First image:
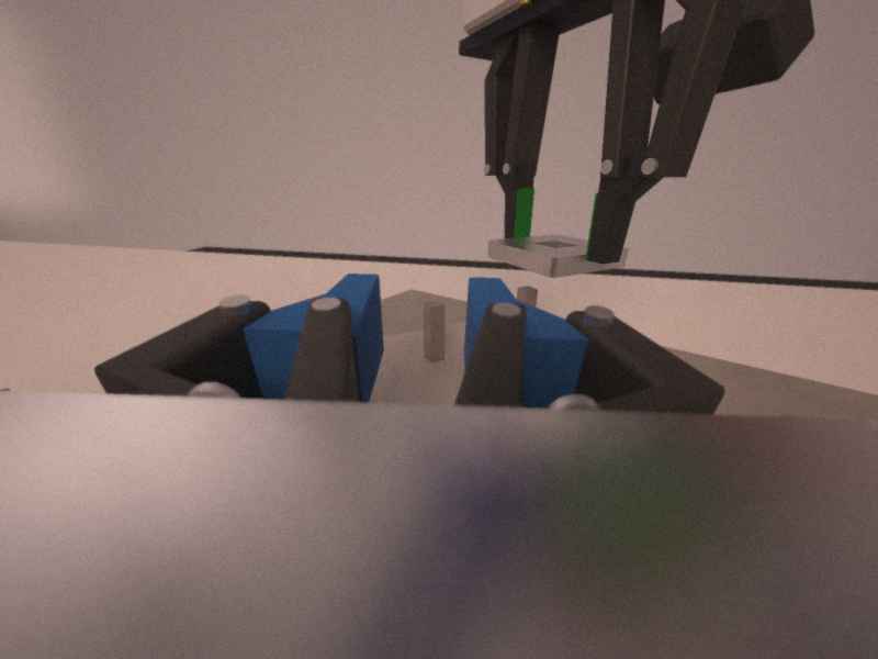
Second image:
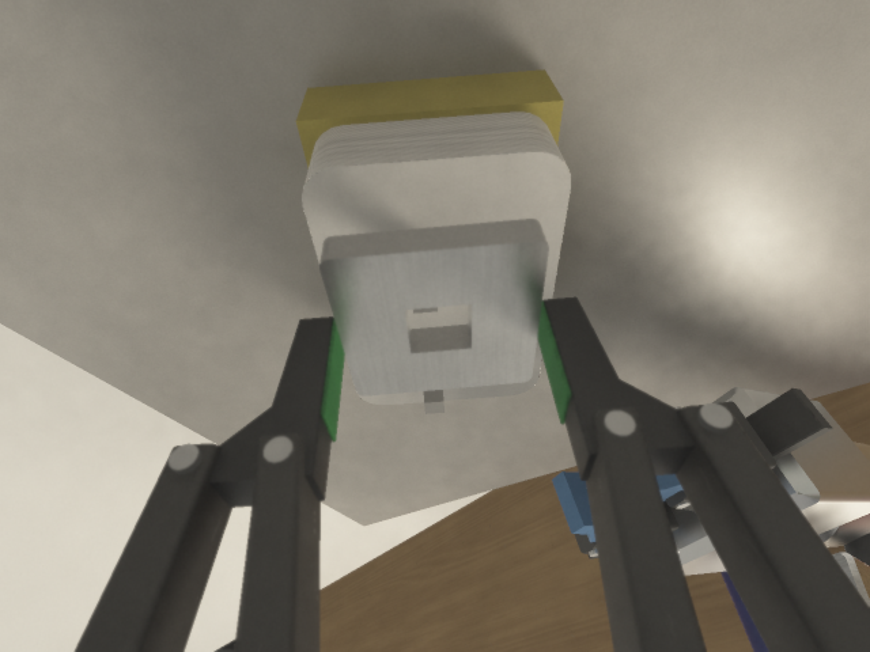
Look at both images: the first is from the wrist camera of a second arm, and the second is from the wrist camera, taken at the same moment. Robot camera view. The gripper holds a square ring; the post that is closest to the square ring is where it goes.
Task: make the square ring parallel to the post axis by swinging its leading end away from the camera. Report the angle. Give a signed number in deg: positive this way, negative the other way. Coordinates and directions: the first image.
0
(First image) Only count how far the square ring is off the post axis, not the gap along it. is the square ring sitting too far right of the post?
yes
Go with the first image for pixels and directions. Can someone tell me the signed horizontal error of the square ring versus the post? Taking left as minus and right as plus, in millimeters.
+9.6 mm
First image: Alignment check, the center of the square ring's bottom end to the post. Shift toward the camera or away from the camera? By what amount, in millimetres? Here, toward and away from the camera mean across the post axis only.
toward, 4.8 mm
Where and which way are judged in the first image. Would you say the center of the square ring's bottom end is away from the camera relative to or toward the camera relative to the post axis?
away
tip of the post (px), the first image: [527, 288]
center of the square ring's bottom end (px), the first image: [553, 261]
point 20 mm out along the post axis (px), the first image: [532, 243]
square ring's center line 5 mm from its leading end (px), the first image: [554, 250]
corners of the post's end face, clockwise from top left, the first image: [517, 287], [528, 285], [538, 289], [526, 291]
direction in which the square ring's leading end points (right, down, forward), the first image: [-0.01, 0.92, 0.39]
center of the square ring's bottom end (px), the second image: [437, 305]
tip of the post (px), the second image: [424, 303]
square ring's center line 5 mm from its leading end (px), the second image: [439, 321]
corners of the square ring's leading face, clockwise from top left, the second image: [321, 236], [541, 216], [525, 358], [359, 372]
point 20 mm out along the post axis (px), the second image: [428, 364]
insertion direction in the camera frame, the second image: [-0.05, -0.71, 0.70]
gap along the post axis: 11.8 mm
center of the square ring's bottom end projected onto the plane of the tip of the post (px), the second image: [434, 271]
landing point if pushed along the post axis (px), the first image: [550, 287]
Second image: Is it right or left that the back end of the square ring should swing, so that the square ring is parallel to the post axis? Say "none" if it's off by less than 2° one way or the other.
none
